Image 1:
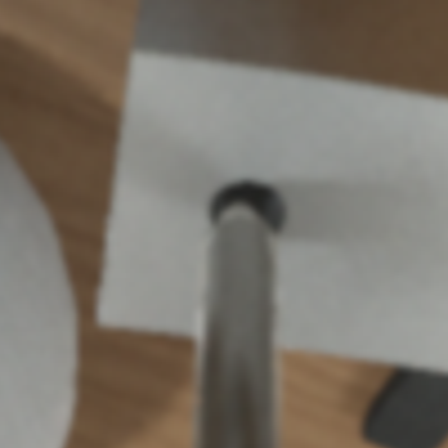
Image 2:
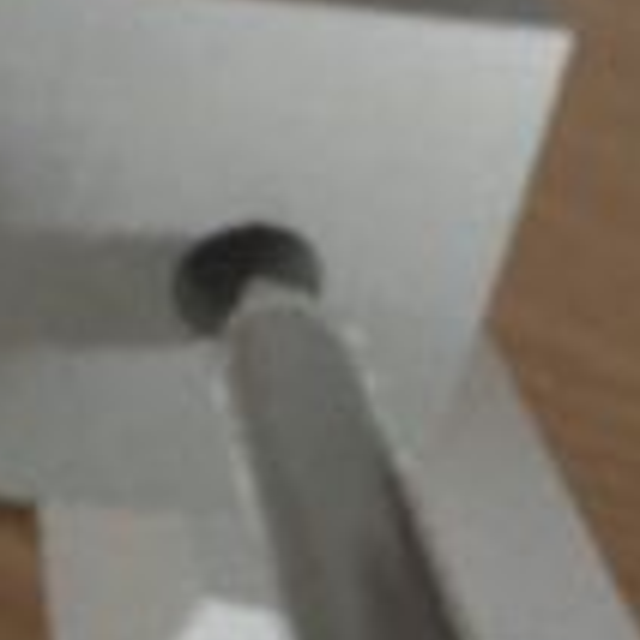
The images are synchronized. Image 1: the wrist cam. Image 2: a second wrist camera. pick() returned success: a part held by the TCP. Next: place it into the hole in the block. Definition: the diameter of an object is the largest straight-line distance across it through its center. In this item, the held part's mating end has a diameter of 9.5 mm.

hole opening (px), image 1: (247, 213)
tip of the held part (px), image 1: (239, 210)
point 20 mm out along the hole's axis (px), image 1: (248, 304)
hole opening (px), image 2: (248, 284)
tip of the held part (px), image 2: (262, 291)
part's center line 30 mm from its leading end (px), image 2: (356, 577)
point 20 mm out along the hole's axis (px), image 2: (302, 462)
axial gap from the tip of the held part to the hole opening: 0.02 cm
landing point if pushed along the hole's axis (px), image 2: (262, 290)
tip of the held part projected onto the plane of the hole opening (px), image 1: (239, 209)

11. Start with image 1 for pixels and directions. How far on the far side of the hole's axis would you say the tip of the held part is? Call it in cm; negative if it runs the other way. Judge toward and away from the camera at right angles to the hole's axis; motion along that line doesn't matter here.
-0.05

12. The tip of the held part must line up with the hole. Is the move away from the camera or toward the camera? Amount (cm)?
away, 0.05 cm

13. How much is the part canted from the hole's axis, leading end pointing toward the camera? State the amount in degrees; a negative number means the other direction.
0.0

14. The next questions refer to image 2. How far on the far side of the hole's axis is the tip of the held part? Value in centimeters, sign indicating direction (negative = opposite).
0.08

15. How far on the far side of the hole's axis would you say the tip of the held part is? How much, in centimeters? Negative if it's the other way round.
0.08
